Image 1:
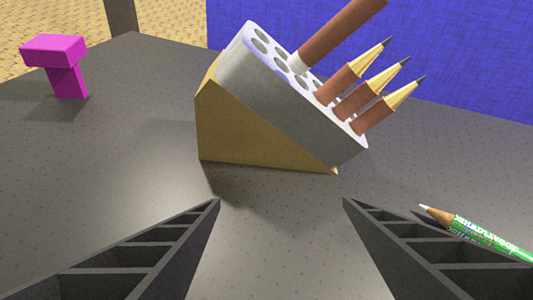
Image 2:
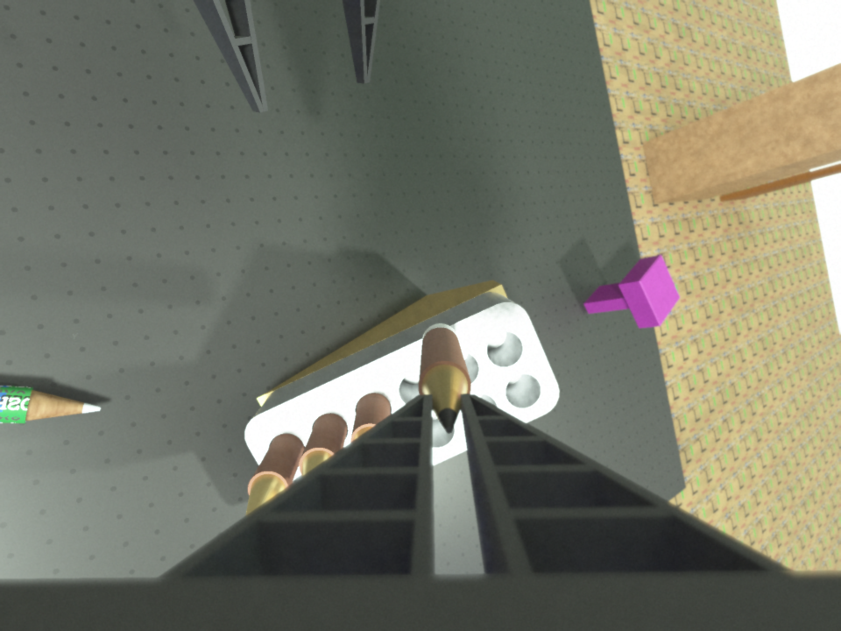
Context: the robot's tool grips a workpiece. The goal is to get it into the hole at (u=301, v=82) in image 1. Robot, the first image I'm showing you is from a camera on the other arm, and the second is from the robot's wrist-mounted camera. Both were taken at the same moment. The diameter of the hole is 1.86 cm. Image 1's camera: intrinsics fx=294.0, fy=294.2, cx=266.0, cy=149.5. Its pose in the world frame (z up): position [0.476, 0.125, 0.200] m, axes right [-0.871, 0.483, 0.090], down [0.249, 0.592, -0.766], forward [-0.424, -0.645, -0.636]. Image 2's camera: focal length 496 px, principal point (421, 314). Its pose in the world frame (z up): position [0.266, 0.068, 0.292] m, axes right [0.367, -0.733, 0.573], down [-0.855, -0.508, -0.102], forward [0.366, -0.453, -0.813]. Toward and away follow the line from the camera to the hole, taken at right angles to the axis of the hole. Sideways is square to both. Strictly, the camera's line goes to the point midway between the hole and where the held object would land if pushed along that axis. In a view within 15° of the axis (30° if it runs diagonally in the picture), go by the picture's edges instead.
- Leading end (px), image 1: (294, 68)
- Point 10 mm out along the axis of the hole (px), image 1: (310, 74)
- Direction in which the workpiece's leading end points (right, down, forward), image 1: [-0.68, 0.49, 0.54]
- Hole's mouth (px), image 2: (417, 390)
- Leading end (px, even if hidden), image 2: (440, 341)
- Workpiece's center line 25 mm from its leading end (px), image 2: (441, 352)
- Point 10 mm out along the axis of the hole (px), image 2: (418, 396)
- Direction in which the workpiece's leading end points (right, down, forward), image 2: [0.02, -0.14, 0.99]
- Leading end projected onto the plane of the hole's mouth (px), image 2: (437, 335)
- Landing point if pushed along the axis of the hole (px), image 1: (283, 78)

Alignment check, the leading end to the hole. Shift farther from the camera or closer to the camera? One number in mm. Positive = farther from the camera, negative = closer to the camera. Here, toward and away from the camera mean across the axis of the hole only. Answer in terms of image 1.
+26.6

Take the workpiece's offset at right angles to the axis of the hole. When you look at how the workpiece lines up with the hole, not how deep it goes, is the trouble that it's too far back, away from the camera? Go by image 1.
No

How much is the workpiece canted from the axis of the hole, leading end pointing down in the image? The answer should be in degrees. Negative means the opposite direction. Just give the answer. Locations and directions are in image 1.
-4

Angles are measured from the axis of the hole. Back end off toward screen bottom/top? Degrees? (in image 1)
Toward screen bottom, 4°

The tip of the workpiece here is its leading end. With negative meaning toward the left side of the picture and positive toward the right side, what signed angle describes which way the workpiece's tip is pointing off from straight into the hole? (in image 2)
+4°

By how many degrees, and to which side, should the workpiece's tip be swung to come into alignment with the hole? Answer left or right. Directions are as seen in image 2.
4 degrees, left
